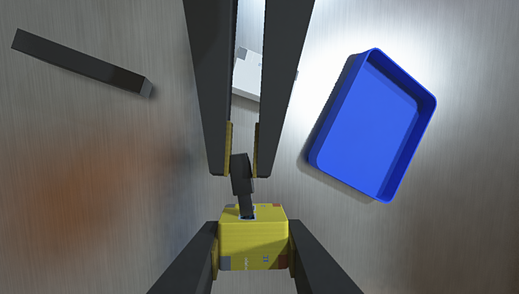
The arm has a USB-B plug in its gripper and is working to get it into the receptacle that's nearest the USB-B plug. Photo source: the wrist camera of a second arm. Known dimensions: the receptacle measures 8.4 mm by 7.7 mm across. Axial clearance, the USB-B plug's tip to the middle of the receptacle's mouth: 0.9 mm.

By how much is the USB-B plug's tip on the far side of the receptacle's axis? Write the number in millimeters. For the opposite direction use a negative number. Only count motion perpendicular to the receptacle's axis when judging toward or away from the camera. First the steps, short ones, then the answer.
Tip at [247, 213], receptacle at [247, 216]
Gap along the axis ≈ 0.9 mm
Pushed straight in, it lands at [247, 215]
Its miss has a component of 1.4 px further from the camera
Scale that way ≈ 0.64 px/mm
Offset = 1.4 / 0.64 = 2.2 mm
So: +2.2
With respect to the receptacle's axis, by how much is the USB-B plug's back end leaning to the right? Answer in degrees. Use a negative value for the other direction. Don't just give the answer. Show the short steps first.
Tip at [247, 213]
30 mm back along its center line: [239, 160]
If it were straight, that would be at [246, 159]
The difference has a component of 7.2 px to the left
At about 1.83 px/mm, that's 7.2 / 1.83 = 3.9 mm
Its back end leans asin(3.9 / 30) = 7° that way, so its tip points to the right
So: -7
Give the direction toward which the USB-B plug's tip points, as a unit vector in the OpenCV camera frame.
[0.14, 0.99, 0.04]
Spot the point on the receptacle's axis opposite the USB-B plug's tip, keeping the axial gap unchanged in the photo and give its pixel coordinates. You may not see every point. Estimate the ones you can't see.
[247, 215]
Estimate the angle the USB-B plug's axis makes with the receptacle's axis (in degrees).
8
